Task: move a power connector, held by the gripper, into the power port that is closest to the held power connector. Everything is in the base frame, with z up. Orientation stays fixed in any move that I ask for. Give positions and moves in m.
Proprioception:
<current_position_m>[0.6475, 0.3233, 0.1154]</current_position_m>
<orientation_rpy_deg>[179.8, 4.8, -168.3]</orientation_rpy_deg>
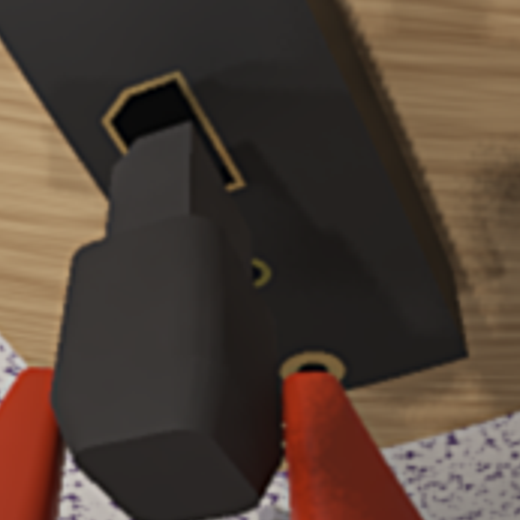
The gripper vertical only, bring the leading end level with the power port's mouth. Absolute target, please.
[0.6475, 0.3233, 0.1017]

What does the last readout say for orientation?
[179.8, 4.8, -168.3]

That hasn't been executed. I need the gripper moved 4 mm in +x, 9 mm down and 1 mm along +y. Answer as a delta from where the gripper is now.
[0.0040, 0.0010, -0.0090]
